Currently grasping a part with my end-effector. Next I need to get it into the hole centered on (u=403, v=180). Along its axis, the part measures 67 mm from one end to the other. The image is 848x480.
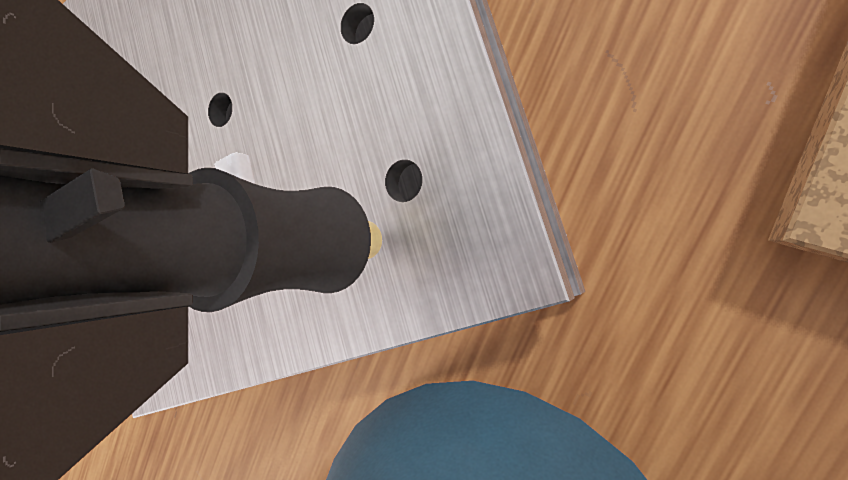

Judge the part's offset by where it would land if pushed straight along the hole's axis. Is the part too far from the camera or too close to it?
Too far from the camera, by 3.7 mm.
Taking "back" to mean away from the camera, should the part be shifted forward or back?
forward
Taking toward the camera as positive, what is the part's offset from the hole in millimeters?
-3.7 mm
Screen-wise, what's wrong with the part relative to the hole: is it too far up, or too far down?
It's too far down on the screen.
